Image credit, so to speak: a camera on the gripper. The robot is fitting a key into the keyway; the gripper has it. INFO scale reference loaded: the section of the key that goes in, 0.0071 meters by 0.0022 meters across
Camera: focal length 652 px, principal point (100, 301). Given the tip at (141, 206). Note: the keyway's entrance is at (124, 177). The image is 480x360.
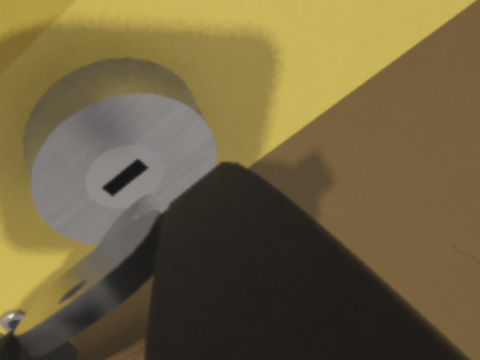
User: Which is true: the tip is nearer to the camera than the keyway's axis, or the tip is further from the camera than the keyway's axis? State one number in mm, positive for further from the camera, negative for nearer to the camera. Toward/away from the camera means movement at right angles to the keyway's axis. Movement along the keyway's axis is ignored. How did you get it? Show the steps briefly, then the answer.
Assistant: Tip at (141, 206), keyway at (124, 177)
Gap along the axis ≈ 7.9 mm
Pushed straight in, it lands at (129, 174)
Its miss has a component of 1.6 px nearer to the camera
Scale that way ≈ 4.64 px/mm
Offset = 1.6 / 4.64 = 0.3 mm
Answer: -0.3
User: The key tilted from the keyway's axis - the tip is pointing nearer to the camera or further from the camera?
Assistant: further
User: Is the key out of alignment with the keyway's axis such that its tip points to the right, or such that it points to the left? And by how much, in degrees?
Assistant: 16 deg right
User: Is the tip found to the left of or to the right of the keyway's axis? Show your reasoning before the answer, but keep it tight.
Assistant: Tip at (141, 206), keyway at (124, 177)
Gap along the axis ≈ 7.9 mm
Pushed straight in, it lands at (129, 174)
Its miss has a component of 5.9 px to the right
Scale that way ≈ 6.15 px/mm
Offset = 5.9 / 6.15 = 1.0 mm
Answer: right
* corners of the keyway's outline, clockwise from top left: (101, 187), (137, 158), (148, 167), (112, 196)
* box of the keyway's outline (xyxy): [101, 158, 148, 196]
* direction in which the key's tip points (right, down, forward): [0.24, -0.42, 0.87]
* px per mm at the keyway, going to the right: 6.1
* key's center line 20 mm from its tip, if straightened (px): (175, 303)
